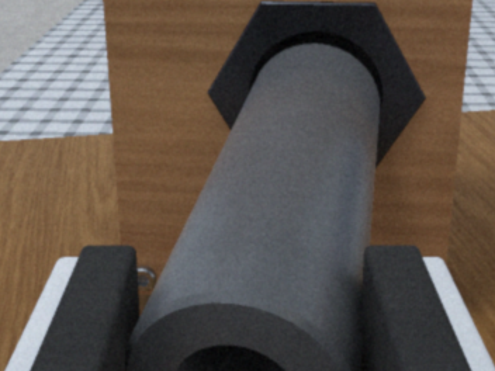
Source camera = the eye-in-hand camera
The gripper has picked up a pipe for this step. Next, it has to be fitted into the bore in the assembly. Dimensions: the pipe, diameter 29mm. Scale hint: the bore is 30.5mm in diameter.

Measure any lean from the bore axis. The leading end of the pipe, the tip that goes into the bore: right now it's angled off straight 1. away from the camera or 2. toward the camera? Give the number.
2
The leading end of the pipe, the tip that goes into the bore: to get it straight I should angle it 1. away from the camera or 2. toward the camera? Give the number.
1
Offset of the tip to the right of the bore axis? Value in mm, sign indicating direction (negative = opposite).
0.0
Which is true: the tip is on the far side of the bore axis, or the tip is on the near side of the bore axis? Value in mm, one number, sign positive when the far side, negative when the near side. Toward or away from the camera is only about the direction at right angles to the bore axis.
1.5
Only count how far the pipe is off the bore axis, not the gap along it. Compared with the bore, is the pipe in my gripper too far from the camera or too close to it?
It's too far from the camera.
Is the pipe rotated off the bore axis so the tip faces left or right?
Right
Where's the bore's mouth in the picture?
(315, 96)
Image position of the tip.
(314, 104)
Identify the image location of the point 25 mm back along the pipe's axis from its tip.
(301, 152)
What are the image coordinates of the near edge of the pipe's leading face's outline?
(316, 43)
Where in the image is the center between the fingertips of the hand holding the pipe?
(250, 311)
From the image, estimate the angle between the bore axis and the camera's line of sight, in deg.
19.3
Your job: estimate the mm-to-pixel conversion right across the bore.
4.4
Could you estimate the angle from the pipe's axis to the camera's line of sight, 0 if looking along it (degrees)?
23.1
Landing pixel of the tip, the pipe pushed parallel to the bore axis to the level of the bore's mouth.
(314, 102)
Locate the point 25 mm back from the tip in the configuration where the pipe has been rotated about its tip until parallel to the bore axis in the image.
(313, 148)
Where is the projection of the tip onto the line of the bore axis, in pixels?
(315, 98)
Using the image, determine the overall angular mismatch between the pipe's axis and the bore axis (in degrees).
5.8
